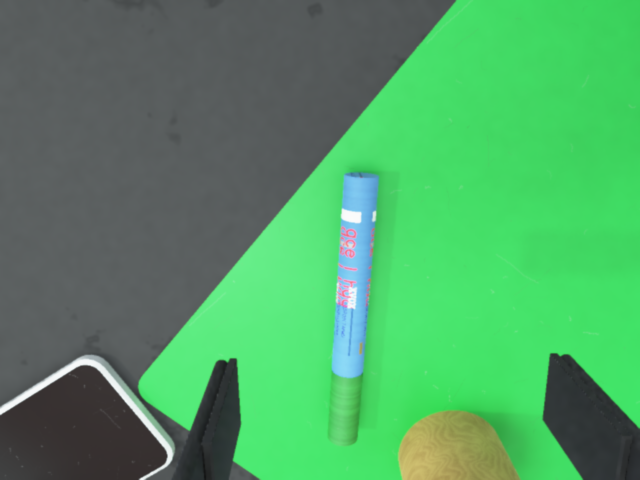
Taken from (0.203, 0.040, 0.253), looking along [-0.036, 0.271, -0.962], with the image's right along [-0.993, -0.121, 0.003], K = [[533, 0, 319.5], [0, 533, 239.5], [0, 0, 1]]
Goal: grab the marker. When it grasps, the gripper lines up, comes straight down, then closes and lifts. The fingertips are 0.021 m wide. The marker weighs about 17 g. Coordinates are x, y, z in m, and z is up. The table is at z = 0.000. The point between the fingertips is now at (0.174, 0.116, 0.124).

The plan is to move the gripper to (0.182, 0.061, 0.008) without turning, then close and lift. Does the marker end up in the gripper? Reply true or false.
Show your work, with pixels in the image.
Open fingertips: (267, 143) and (450, 140)
Their height above the table: 0.008 m
Way in: clear.
Between the pads: nothing. They close 0.004 m to the side of it.
Answer: false

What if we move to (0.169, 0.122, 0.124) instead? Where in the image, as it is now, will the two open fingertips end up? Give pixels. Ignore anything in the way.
(256, 413) and (558, 408)

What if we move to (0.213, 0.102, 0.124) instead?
(95, 328) and (412, 323)

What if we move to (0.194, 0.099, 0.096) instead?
(191, 286) and (456, 282)

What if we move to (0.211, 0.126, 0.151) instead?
(56, 476) and (424, 470)

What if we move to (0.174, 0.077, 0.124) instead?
(252, 255) and (581, 250)

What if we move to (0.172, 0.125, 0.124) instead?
(245, 422) and (545, 417)

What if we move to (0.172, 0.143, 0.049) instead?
(264, 350) and (461, 347)
